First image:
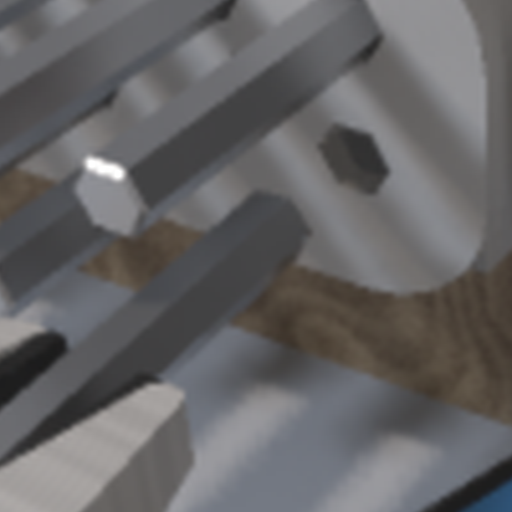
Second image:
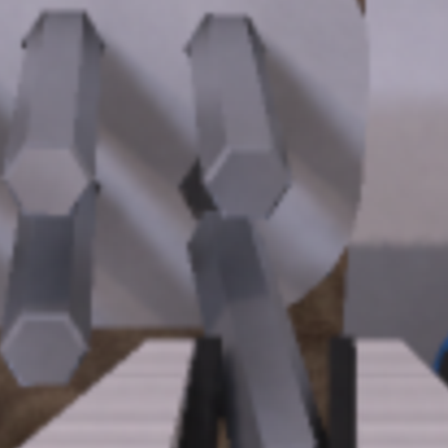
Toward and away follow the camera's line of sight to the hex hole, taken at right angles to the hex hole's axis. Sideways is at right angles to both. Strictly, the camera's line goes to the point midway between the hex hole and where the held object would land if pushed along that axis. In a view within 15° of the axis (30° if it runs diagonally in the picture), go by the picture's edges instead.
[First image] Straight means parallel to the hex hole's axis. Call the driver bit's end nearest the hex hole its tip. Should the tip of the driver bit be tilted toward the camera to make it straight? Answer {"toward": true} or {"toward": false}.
{"toward": true}

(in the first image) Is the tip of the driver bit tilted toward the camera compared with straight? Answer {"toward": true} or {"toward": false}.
{"toward": false}

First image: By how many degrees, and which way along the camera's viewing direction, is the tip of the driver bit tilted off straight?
3° away from the camera
